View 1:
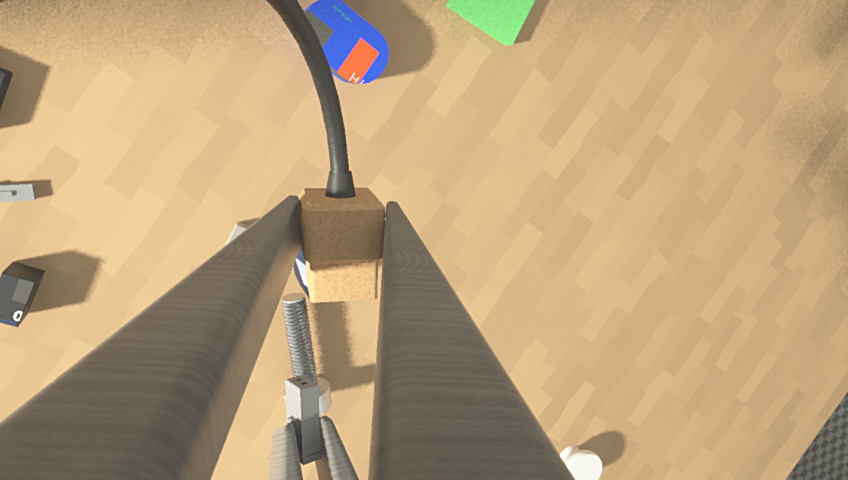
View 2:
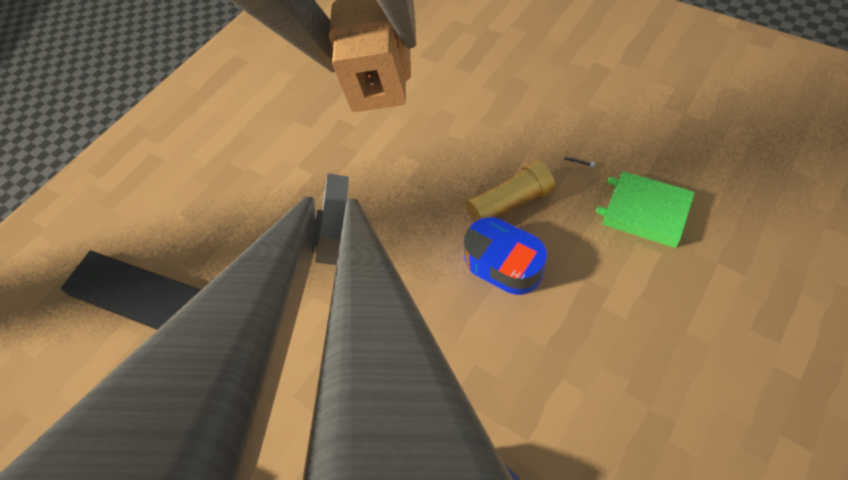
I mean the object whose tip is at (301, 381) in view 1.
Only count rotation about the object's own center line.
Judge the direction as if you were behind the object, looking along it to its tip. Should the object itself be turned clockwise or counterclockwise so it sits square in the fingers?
counterclockwise
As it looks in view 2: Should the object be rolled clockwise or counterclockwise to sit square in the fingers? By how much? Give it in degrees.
8° counterclockwise
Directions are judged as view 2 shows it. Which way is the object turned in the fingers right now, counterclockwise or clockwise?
clockwise
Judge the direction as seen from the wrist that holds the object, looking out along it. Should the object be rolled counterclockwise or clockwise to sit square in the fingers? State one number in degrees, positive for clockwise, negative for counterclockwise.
-8
